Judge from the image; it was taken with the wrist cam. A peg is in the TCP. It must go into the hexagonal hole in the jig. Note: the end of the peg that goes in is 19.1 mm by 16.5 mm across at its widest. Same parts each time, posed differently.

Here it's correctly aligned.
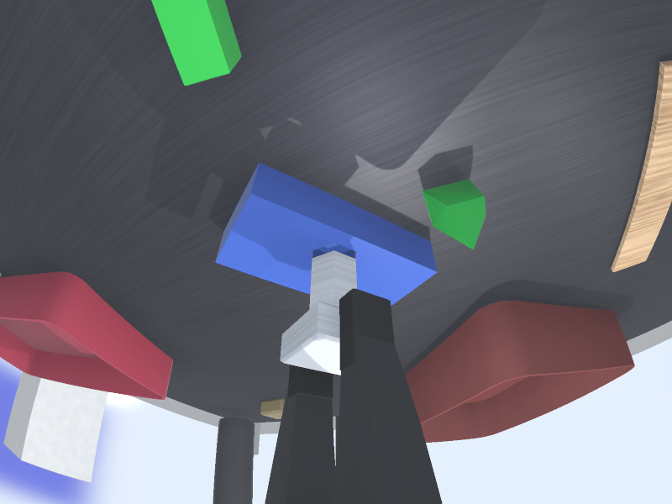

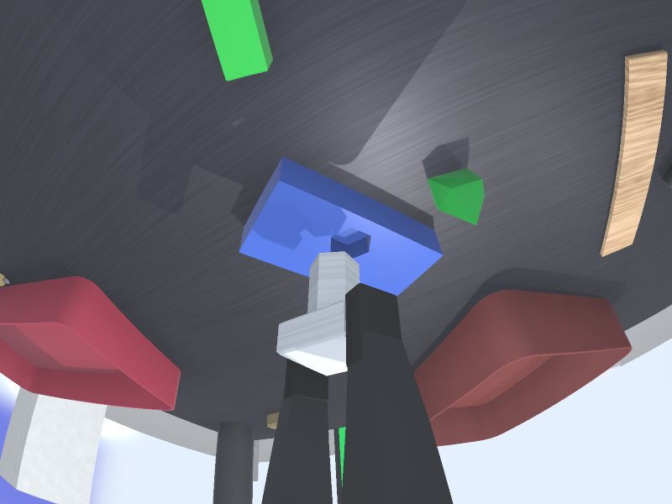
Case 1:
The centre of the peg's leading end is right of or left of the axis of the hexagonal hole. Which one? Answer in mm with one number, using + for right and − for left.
-7.3
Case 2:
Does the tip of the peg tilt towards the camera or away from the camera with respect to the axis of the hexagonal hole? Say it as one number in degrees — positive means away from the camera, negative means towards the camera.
-4.2
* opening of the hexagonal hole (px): (350, 244)
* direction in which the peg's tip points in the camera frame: [0.00, -0.77, 0.64]

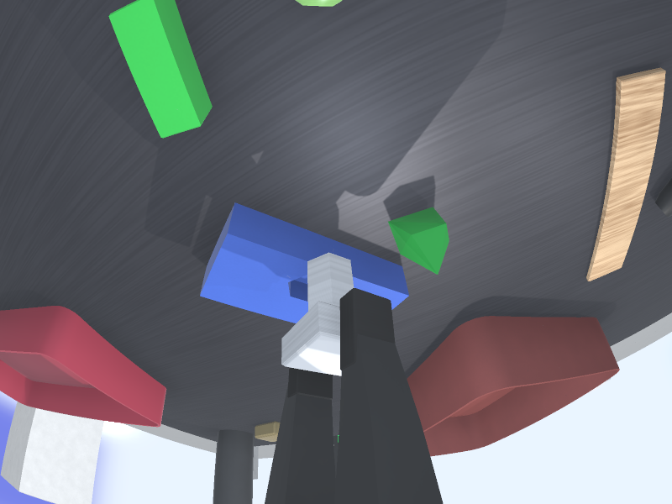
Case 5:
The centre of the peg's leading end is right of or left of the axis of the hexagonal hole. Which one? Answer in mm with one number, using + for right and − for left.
8.2
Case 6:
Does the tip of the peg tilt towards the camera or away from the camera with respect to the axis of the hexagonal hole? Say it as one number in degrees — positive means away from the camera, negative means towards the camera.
-1.3
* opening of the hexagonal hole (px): (309, 289)
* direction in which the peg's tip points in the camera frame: [-0.07, -0.74, 0.66]

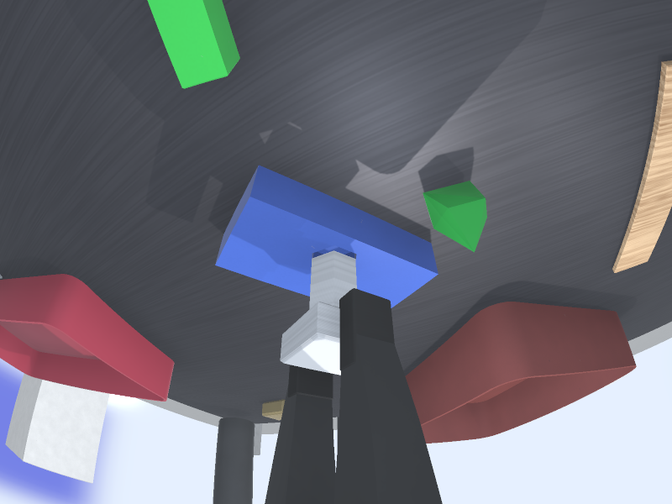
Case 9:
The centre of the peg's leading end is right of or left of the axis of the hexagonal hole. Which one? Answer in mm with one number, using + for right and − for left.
-0.2
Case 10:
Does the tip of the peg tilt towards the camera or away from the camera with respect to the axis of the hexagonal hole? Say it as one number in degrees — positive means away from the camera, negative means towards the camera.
0.0
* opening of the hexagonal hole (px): (334, 261)
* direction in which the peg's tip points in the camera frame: [0.00, -0.77, 0.64]

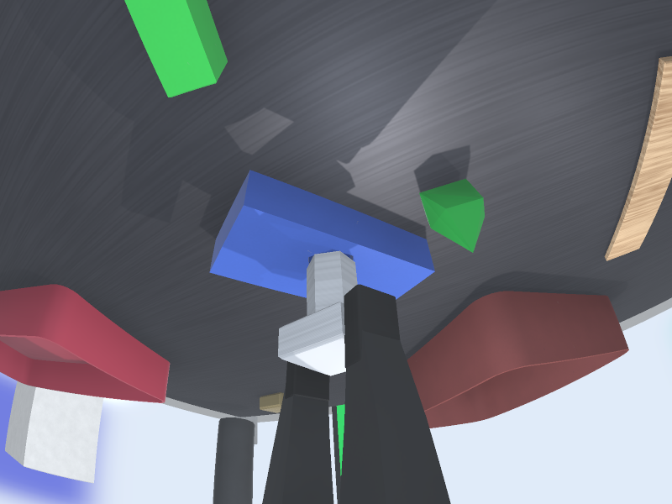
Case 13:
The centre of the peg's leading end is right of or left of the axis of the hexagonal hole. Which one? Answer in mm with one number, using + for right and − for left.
0.0
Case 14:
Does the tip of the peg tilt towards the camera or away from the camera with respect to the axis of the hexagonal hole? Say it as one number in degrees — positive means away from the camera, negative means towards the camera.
1.6
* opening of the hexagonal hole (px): (330, 264)
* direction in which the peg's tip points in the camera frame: [-0.05, -0.78, 0.62]

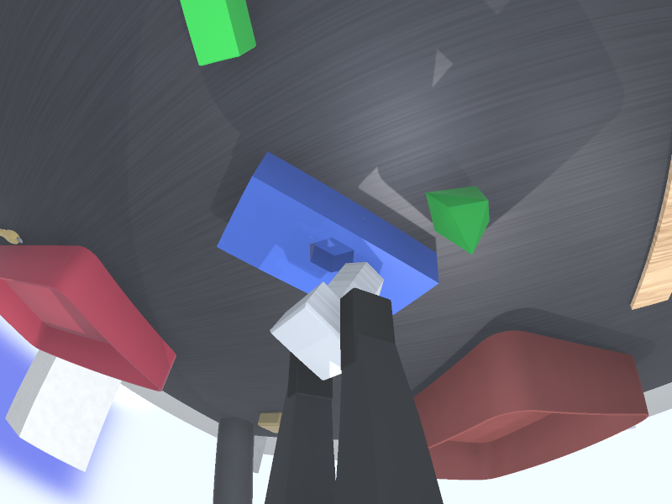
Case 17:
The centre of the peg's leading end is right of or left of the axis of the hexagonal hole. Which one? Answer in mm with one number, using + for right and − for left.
13.6
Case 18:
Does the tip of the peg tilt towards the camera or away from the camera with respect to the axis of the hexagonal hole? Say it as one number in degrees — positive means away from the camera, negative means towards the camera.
7.9
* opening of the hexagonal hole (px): (331, 255)
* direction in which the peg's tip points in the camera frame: [0.45, -0.51, 0.73]
